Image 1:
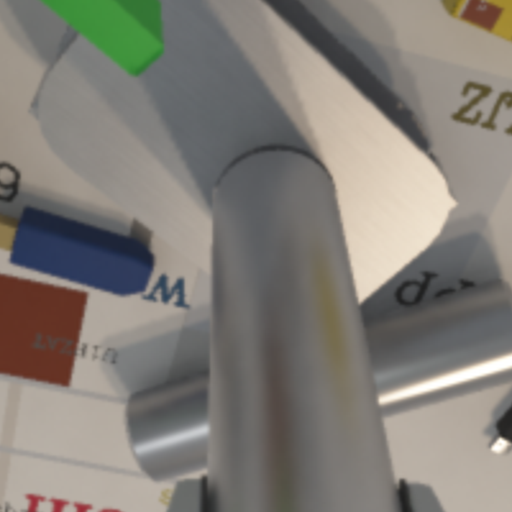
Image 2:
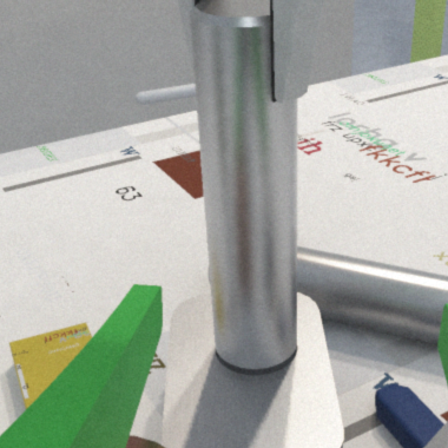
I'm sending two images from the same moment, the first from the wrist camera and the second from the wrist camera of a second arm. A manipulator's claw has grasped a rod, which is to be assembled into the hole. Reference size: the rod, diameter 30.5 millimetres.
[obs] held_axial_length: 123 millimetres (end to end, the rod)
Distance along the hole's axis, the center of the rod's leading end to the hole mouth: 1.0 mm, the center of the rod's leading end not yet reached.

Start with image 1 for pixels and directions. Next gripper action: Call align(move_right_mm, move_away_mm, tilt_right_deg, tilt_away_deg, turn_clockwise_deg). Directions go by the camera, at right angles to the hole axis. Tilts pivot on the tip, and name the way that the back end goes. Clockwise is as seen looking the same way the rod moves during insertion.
align(0.0, 0.1, 0, 0, 0)
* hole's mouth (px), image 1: (274, 203)
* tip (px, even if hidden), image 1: (274, 204)
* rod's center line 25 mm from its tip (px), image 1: (279, 257)
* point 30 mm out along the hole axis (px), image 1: (280, 267)
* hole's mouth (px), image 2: (256, 348)
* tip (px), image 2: (256, 346)
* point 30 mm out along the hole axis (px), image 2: (254, 281)
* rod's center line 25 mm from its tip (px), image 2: (254, 291)
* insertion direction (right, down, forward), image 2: [0.00, 0.83, 0.56]
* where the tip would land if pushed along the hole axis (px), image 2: (256, 348)
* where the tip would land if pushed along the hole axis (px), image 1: (274, 202)
